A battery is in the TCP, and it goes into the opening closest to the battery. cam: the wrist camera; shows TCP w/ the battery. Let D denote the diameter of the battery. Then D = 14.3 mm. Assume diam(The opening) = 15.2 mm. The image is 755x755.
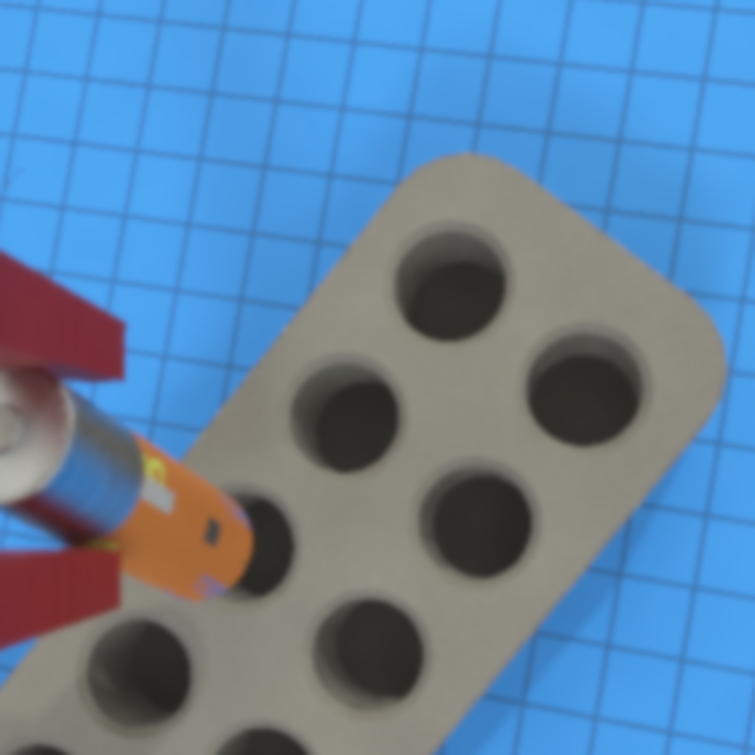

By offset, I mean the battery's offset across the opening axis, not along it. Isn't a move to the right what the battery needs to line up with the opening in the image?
Yes
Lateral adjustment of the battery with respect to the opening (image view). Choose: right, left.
Right
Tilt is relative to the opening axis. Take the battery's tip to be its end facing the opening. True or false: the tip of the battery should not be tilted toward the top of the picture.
False
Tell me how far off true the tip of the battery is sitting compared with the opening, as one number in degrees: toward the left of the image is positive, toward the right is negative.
-8°
